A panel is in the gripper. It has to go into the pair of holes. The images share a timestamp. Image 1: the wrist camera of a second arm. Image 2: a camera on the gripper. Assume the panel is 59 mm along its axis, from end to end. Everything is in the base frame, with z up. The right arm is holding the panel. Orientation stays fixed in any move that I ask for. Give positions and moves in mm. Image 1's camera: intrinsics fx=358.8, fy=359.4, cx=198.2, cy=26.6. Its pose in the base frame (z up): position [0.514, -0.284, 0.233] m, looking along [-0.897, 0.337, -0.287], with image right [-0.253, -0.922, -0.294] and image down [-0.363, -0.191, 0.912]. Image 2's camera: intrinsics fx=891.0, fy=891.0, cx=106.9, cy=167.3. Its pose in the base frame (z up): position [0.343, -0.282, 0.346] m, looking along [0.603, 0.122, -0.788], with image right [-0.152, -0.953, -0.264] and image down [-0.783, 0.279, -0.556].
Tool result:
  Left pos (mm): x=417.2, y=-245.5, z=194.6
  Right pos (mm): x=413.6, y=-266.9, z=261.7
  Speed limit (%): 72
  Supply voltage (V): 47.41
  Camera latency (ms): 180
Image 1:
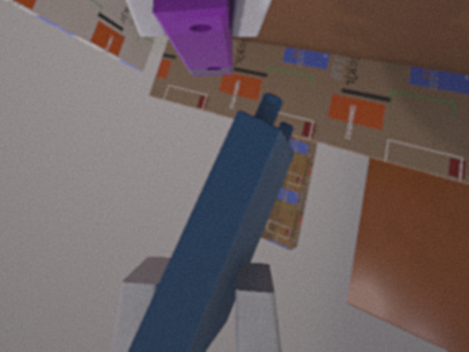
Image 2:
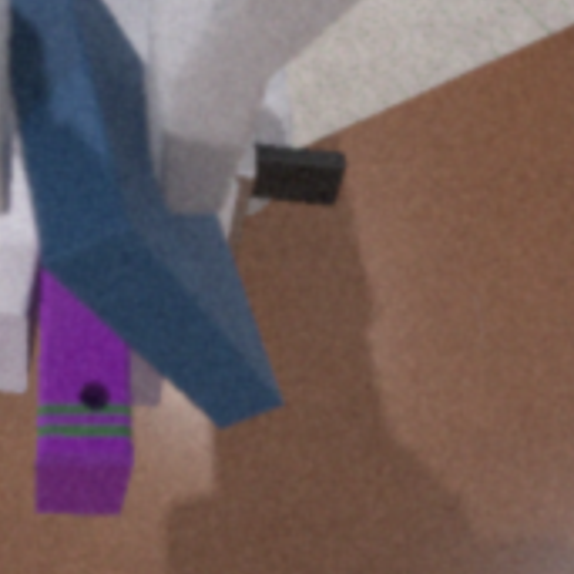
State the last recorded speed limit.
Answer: 72%
